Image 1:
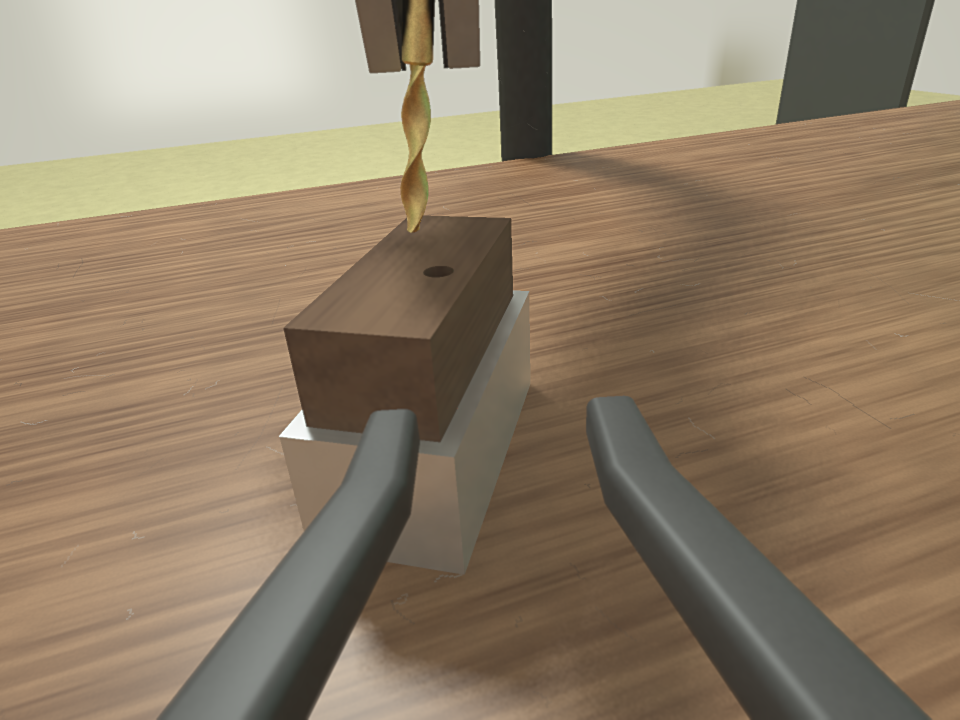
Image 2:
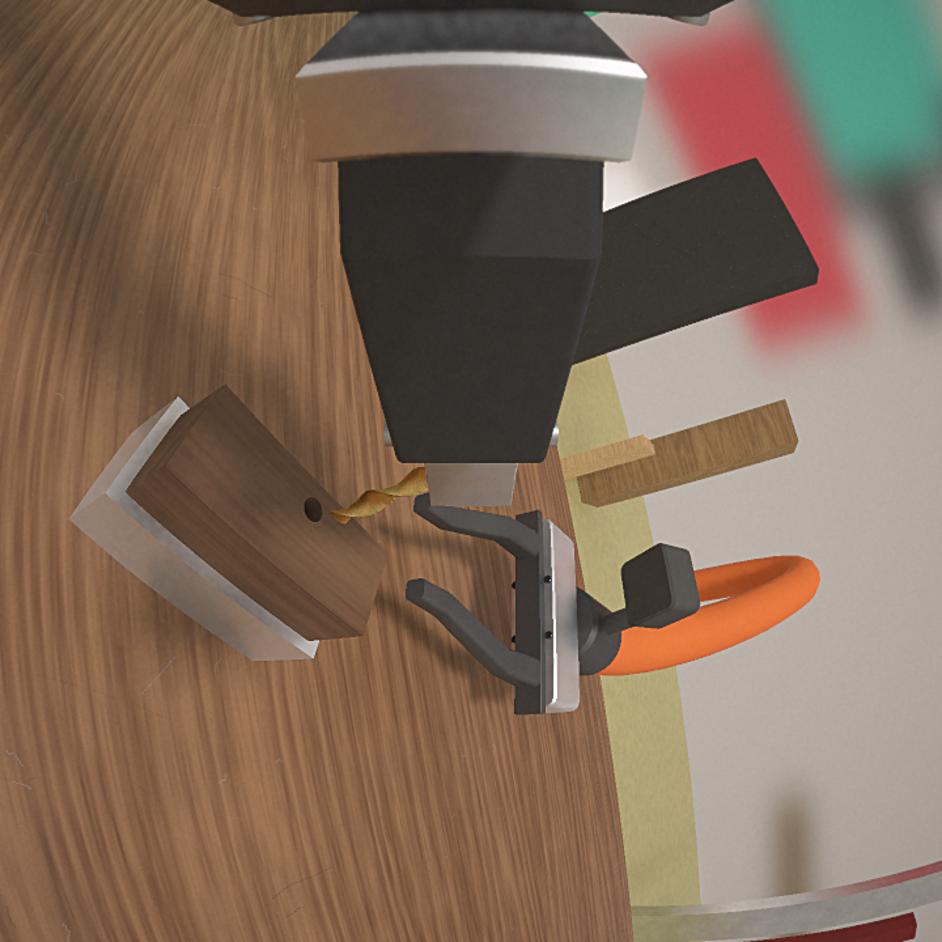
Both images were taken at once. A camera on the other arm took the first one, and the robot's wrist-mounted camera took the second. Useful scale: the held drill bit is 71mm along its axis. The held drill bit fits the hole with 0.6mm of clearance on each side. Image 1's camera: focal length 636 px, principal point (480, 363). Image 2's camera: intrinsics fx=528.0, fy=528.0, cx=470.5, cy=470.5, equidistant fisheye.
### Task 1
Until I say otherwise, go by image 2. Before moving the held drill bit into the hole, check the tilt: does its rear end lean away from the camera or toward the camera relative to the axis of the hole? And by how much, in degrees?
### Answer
4° away

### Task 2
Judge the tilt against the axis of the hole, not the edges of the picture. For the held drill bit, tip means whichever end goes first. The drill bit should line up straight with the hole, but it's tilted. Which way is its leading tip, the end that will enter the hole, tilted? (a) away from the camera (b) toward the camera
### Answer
b

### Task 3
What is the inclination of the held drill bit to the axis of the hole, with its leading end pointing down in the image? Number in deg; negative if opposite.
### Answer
+6

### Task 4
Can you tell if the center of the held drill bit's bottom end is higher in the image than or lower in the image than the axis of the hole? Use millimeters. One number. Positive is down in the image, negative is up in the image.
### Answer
+5

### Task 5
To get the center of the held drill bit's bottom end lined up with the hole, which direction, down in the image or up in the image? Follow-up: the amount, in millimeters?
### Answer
5 mm up

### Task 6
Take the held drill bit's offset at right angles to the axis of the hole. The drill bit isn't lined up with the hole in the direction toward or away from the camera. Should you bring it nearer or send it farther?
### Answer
Farther

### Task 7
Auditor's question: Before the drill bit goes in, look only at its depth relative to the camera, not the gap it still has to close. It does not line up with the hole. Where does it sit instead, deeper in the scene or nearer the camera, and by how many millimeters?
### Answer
Nearer the camera, 3 mm

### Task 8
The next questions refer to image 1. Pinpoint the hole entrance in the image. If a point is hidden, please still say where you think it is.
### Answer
(438, 271)

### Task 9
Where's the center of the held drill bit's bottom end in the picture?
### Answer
(413, 228)

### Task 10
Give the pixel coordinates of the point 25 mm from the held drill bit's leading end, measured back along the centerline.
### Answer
(415, 127)

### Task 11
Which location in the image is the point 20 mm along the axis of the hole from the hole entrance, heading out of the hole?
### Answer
(431, 198)

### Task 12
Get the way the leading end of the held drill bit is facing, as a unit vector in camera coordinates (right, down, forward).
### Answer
[-0.07, 0.87, 0.50]

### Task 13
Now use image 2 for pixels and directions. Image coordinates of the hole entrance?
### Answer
(313, 509)

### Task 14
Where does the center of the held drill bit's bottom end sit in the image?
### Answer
(338, 516)

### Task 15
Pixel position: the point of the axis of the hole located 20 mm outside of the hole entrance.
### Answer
(357, 495)

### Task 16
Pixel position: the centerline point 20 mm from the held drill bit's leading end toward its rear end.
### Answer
(388, 494)

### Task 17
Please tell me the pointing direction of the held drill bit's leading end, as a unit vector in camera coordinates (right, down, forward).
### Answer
[-0.84, 0.37, 0.39]

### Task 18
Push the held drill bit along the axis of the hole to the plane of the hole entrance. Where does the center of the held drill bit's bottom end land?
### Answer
(311, 525)

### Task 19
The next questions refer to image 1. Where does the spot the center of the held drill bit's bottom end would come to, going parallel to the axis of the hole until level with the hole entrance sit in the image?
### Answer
(418, 273)

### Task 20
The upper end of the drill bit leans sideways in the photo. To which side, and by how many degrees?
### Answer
Right, 7°

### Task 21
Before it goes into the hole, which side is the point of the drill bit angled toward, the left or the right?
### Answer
It's angled toward the left.
